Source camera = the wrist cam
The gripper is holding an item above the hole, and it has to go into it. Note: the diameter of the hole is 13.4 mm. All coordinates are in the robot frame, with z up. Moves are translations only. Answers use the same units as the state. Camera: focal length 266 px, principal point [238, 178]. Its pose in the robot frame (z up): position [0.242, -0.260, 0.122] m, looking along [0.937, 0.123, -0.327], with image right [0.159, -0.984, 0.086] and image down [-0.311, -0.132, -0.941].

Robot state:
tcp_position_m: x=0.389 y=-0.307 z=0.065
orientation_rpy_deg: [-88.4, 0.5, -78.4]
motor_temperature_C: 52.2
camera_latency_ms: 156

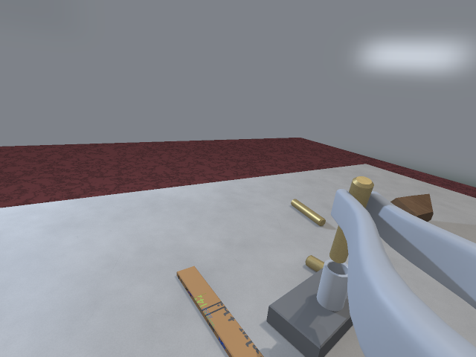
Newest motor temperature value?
52.2 C
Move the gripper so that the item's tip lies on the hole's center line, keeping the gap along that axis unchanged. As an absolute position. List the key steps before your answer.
Now at x=0.389 y=-0.307 z=0.065
Move by x=0.001 y=-0.002 z=0.000
x: 0.389 + 0.001 = 0.390
y: -0.307 - 0.002 = -0.309
z: 0.065 + 0.000 = 0.065
So: x=0.390 y=-0.309 z=0.065
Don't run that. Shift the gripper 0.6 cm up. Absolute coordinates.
x=0.389 y=-0.307 z=0.071
